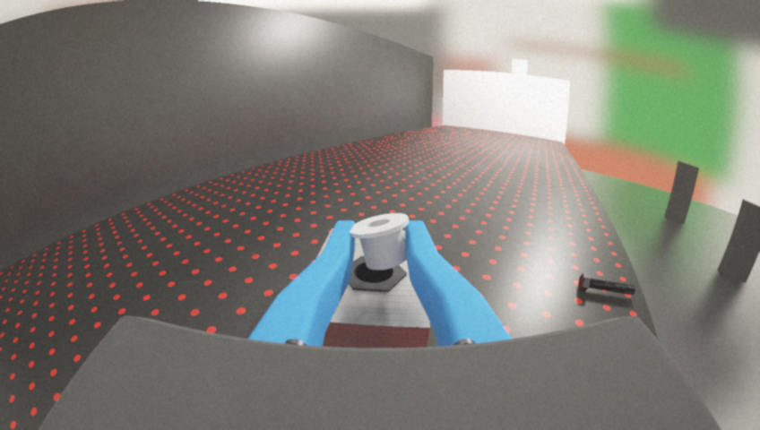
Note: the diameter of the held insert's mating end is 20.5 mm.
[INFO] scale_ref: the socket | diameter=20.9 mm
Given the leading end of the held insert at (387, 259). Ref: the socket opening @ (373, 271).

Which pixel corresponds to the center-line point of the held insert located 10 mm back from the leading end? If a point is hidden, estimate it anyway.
(382, 240)
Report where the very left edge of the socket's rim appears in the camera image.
(354, 271)
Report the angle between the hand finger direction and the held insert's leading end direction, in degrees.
98.9°
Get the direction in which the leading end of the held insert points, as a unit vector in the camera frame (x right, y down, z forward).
[0.22, 0.95, 0.24]
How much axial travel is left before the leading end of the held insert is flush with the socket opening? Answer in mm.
13 mm
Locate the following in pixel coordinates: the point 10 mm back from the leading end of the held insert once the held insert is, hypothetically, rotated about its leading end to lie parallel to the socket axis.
(387, 241)
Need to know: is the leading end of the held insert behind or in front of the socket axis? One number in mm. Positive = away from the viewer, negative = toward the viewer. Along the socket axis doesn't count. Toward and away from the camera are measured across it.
-9
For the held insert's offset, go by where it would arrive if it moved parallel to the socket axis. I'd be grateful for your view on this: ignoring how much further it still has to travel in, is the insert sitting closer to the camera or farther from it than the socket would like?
closer
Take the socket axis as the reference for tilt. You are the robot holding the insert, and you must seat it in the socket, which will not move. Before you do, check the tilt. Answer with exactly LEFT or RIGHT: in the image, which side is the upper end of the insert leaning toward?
LEFT
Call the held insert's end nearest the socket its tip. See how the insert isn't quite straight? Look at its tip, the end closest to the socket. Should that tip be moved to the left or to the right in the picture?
Left
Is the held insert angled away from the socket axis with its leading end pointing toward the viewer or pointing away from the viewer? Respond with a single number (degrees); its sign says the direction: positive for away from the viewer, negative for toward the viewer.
-9.1
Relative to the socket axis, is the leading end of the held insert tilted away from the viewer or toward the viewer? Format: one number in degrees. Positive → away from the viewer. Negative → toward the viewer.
-9.1
